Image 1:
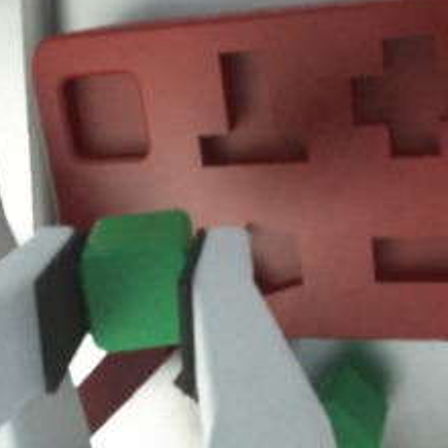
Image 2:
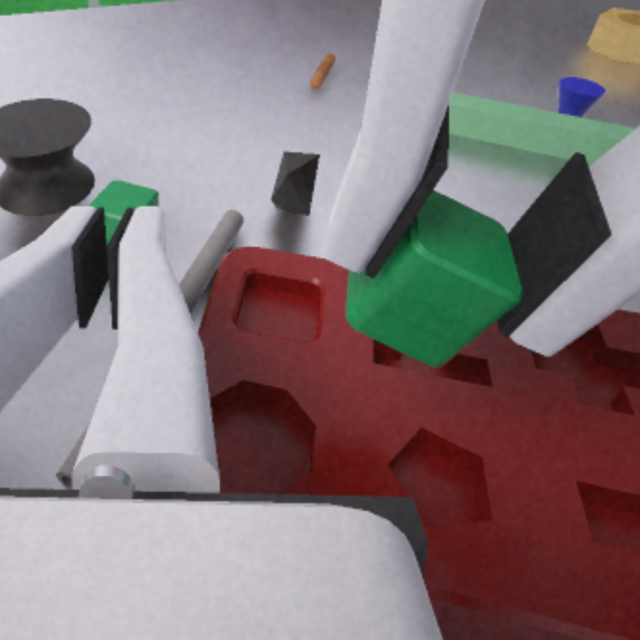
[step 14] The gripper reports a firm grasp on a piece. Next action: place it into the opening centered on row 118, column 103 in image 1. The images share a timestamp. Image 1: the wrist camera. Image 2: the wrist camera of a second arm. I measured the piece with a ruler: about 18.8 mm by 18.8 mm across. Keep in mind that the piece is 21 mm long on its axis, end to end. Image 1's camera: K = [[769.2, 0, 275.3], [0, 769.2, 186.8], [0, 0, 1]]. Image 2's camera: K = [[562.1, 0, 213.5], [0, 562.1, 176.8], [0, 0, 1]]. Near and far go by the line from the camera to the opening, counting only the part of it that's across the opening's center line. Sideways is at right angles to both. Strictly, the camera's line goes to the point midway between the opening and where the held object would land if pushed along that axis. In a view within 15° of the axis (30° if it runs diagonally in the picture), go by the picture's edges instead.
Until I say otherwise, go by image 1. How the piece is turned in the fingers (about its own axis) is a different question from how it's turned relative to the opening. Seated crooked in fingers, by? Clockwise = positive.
-5°

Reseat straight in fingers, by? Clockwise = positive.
+5°

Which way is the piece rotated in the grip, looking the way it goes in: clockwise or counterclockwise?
counterclockwise

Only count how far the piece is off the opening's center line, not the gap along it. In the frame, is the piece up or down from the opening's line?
It's down from the line in the frame.

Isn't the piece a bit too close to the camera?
Yes

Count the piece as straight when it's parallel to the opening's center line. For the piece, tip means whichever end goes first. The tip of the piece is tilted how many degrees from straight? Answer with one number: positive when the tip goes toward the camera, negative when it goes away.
-18°

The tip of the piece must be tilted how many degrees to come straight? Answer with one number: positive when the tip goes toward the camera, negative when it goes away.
+18°
